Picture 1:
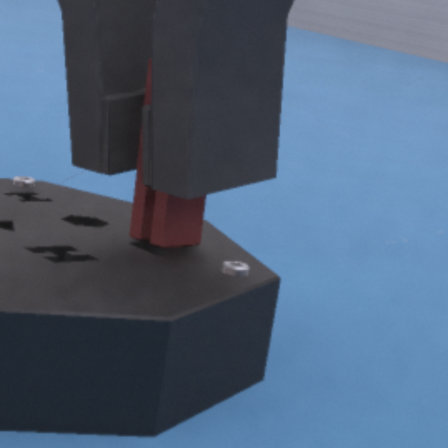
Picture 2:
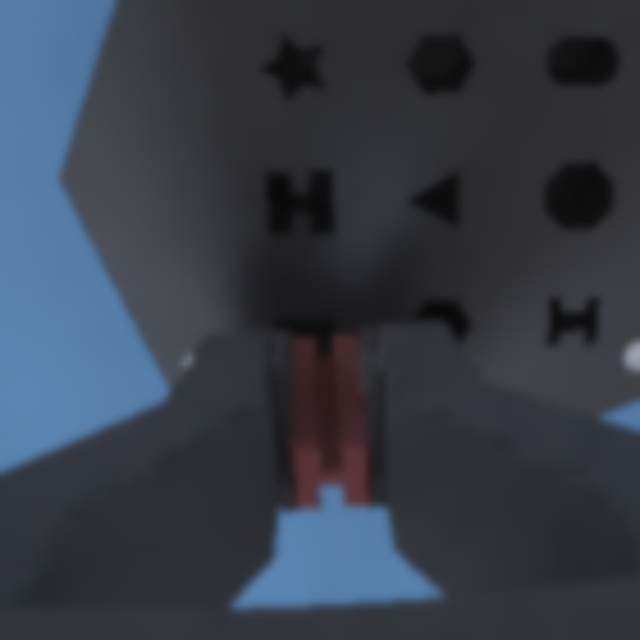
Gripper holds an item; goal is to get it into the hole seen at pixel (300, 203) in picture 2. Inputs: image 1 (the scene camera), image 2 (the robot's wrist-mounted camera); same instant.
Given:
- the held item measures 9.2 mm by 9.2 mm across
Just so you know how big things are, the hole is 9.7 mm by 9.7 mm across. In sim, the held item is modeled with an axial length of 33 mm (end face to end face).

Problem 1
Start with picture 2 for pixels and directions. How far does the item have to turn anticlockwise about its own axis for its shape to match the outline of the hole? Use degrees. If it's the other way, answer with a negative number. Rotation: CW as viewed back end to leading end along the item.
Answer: -1

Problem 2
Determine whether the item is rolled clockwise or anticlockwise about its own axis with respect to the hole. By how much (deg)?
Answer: 1° anticlockwise

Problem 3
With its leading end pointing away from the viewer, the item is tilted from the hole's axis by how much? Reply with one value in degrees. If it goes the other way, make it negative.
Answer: 0

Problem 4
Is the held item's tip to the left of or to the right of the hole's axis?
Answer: Right

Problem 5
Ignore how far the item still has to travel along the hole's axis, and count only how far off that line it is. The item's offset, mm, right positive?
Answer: 5.4 mm

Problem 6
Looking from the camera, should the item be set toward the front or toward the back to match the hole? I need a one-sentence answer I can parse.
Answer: It should be set toward the front.

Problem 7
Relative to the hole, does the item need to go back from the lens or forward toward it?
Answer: Forward toward the lens, 24.6 mm.

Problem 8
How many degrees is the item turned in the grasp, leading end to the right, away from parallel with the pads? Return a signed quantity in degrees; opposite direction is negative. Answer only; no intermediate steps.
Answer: 0
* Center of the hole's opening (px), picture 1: (61, 253)
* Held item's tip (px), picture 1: (164, 241)
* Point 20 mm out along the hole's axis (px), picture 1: (76, 139)
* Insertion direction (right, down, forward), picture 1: [-0.10, 0.96, 0.26]
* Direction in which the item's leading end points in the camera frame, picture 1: [-0.08, 0.97, 0.23]
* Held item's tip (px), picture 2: (325, 364)
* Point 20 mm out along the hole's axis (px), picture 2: (294, 250)
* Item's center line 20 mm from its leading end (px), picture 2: (328, 428)
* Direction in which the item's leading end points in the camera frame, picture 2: [0.02, -0.27, 0.96]
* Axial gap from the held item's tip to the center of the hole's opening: 0.3 mm
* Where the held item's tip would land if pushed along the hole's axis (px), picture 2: (325, 363)
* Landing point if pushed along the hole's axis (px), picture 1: (164, 243)

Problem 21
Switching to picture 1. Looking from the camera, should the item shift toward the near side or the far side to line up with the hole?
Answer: Near side

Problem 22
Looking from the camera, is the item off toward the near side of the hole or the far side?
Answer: Far side
